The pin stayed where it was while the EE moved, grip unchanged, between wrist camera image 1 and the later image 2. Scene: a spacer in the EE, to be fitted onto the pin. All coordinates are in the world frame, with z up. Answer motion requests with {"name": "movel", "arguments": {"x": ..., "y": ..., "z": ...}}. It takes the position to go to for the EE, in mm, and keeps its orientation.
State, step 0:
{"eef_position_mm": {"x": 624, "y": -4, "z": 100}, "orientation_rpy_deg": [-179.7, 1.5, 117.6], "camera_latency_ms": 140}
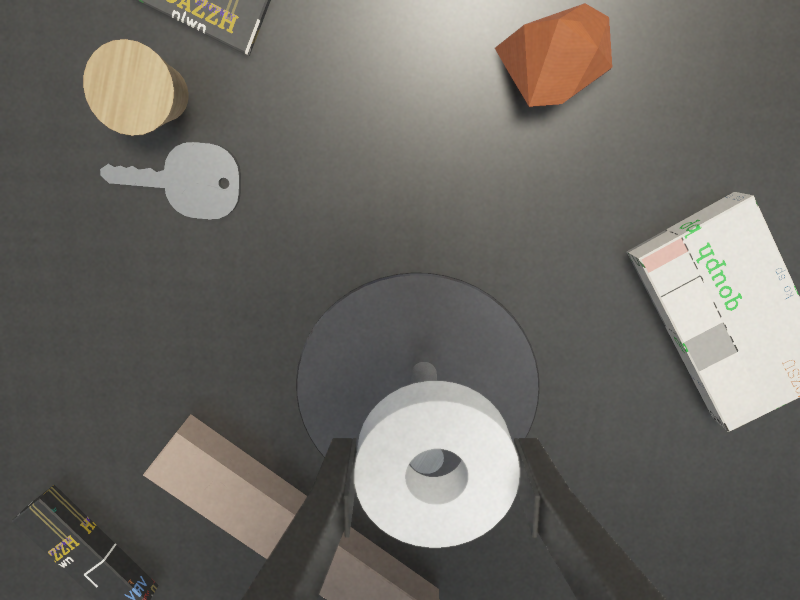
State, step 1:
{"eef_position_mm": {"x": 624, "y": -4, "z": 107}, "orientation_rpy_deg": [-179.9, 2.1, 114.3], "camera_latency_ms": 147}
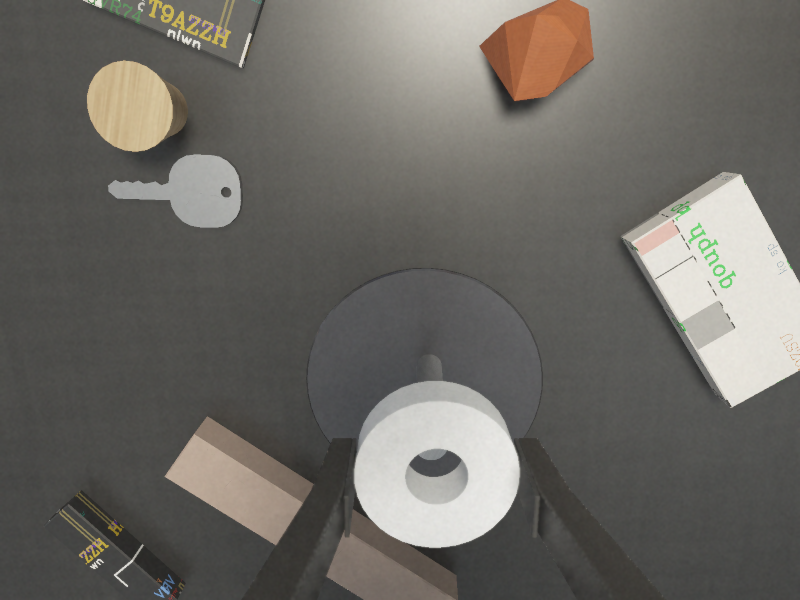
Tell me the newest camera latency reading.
147 ms

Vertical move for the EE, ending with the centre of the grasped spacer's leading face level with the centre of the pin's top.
{"name": "movel", "arguments": {"x": 624, "y": -4, "z": 69}}

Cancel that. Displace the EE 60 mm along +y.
{"name": "movel", "arguments": {"x": 624, "y": 56, "z": 107}}
